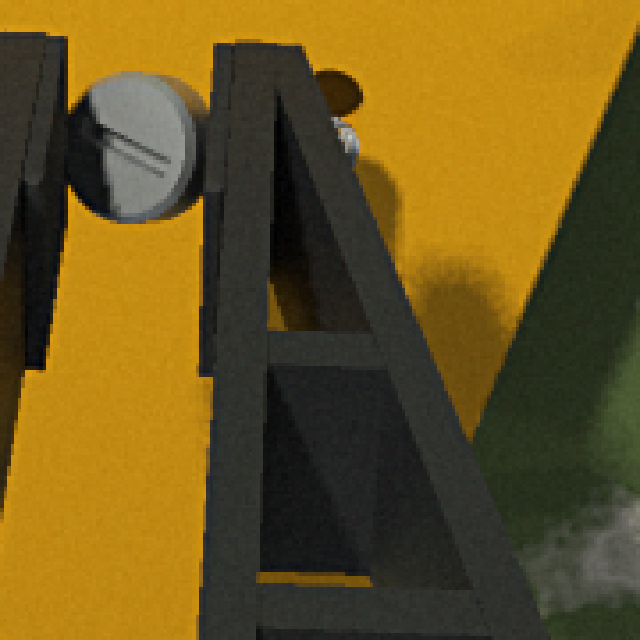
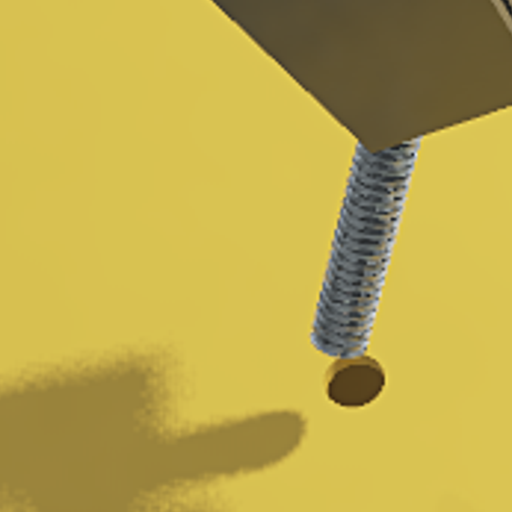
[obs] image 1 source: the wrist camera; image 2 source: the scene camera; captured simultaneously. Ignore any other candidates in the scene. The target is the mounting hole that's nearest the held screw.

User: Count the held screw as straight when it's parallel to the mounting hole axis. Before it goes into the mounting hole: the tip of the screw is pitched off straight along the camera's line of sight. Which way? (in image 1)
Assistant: Away from the lens
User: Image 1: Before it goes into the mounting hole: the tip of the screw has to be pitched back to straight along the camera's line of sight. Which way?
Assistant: Toward the lens
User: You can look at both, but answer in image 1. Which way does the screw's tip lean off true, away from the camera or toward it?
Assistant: Away
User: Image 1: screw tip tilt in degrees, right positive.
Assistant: 22
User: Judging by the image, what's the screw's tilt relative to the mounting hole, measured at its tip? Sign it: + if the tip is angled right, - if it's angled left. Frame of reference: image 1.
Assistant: 22°
